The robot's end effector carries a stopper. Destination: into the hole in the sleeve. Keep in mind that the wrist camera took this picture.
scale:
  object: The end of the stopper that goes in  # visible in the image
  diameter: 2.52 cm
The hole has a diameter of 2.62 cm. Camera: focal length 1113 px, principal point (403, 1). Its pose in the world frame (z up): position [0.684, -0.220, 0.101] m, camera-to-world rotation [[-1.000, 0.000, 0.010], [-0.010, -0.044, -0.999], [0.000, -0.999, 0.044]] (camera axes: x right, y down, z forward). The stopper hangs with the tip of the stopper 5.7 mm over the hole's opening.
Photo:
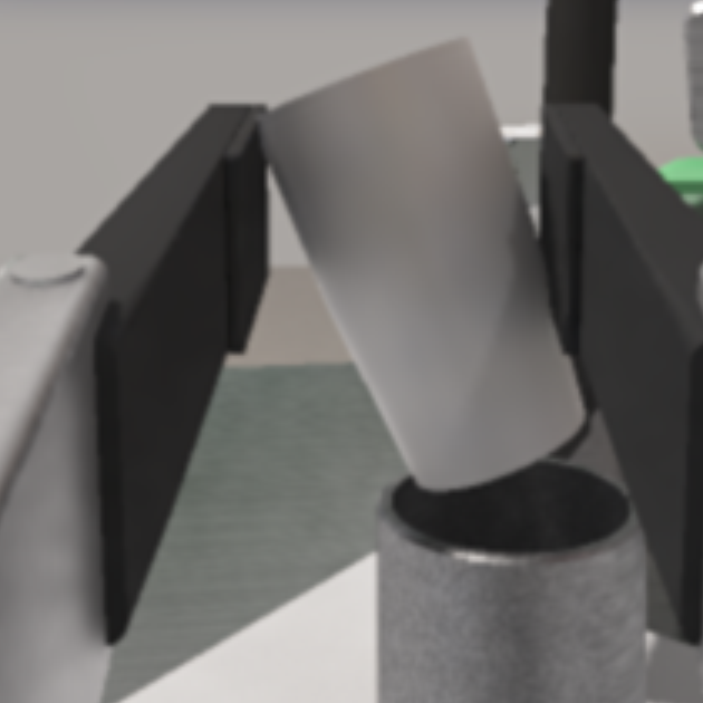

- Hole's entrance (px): (509, 500)
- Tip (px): (499, 444)
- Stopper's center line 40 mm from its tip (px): (370, 106)
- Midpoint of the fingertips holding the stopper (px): (403, 189)
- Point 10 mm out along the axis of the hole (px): (509, 407)
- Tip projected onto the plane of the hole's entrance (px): (500, 496)
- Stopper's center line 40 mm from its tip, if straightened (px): (498, 83)
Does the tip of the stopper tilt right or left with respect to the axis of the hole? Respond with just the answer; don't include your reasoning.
Right
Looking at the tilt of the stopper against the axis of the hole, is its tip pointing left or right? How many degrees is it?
Right, 21°
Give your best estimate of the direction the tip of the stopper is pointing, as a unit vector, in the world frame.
[-0.36, 0.05, -0.93]
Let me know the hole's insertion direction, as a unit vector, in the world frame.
[0.00, 0.00, -1.00]
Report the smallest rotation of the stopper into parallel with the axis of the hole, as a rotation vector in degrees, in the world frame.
[-3, -21, 0]
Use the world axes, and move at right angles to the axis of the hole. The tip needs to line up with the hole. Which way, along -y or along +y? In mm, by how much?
+y, 0.8 mm
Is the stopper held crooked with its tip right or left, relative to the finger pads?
Right
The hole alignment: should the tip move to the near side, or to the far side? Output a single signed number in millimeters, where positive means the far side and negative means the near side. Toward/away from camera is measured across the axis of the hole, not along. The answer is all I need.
-0.8
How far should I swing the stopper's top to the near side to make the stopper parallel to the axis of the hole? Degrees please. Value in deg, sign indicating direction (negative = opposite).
2
